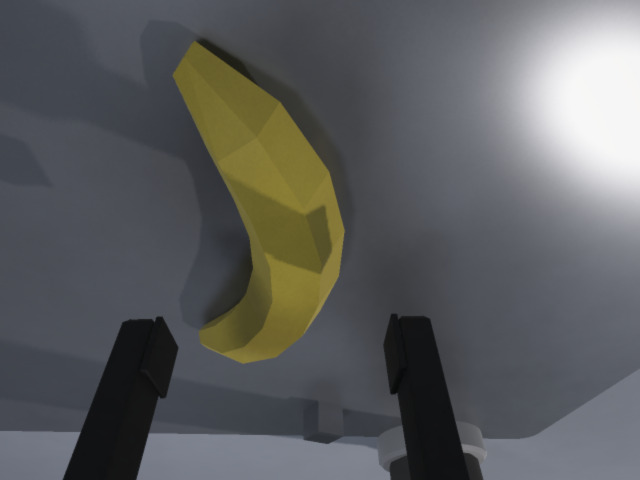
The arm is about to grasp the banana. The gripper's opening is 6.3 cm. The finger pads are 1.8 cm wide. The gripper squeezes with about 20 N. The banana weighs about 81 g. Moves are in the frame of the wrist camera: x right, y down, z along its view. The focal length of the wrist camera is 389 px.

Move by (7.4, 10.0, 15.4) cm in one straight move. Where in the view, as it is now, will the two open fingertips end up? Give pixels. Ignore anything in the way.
(364, 424) and (455, 422)

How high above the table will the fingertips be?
1.6 cm

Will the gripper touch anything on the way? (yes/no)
no
